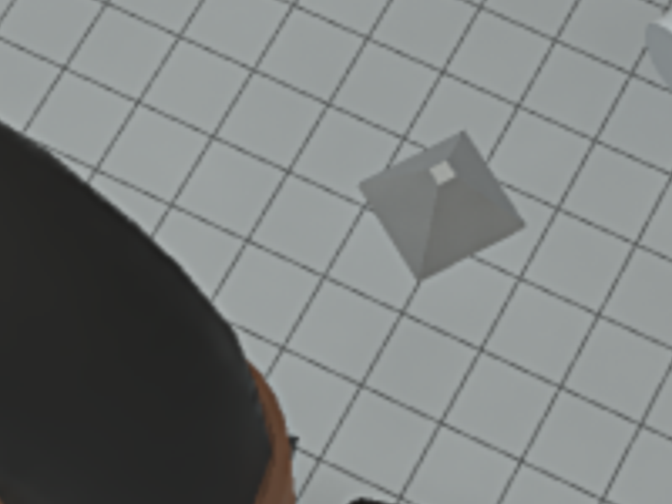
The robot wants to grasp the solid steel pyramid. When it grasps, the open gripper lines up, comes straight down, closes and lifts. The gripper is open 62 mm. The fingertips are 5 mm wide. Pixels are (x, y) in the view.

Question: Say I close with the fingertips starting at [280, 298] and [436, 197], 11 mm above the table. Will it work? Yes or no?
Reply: No
